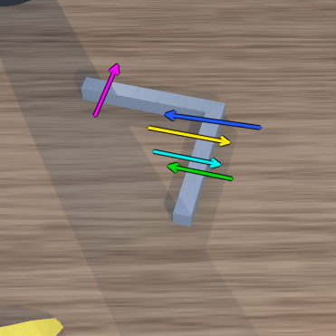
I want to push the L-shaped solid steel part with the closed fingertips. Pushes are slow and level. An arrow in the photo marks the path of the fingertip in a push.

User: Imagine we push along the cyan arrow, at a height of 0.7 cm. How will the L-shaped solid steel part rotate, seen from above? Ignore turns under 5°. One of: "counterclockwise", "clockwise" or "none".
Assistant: counterclockwise
